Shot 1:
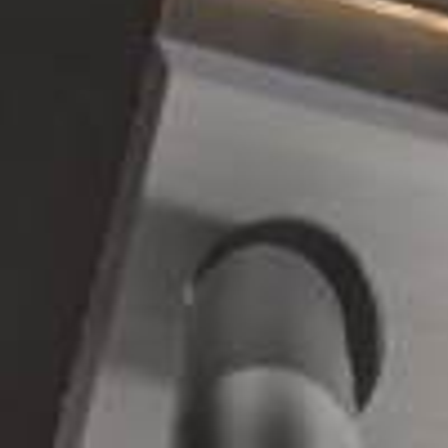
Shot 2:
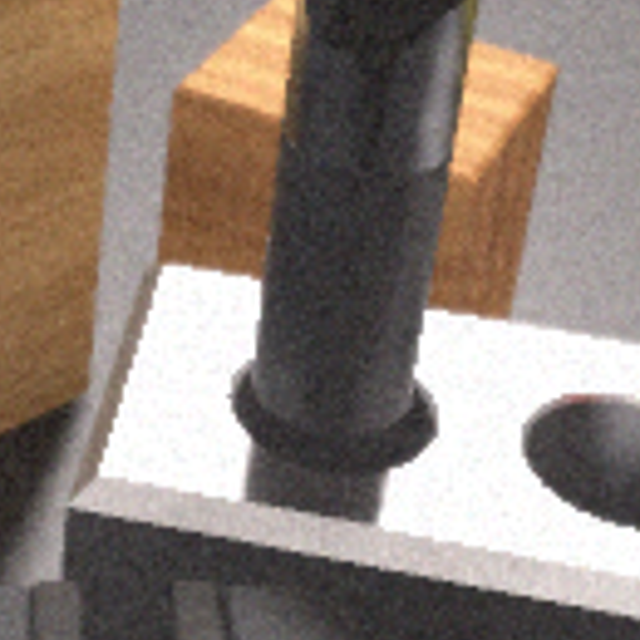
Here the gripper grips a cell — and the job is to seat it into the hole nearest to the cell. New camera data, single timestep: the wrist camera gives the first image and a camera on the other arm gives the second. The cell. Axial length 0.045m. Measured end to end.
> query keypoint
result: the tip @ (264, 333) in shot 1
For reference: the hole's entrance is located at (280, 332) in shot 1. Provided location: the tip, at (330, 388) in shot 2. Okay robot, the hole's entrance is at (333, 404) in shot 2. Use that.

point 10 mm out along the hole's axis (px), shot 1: (282, 398)
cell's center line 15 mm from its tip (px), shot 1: (264, 441)
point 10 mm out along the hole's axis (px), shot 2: (352, 280)
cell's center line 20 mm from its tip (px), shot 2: (368, 125)
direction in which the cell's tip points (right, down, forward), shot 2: [-0.05, 0.88, 0.47]
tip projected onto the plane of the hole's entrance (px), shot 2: (326, 415)
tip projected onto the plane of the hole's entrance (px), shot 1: (264, 320)

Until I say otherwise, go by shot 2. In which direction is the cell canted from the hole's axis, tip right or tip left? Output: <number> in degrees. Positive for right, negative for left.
0

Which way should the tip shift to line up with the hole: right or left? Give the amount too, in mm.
right, 0.4 mm

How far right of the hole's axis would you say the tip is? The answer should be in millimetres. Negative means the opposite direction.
-0.4

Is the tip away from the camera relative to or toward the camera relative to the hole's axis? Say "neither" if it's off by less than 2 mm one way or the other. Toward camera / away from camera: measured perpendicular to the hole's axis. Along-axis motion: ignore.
neither

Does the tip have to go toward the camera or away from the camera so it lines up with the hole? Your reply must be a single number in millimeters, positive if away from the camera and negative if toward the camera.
1.3

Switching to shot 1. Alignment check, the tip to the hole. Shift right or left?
right

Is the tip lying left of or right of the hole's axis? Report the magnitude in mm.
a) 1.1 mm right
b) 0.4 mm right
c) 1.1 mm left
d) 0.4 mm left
c
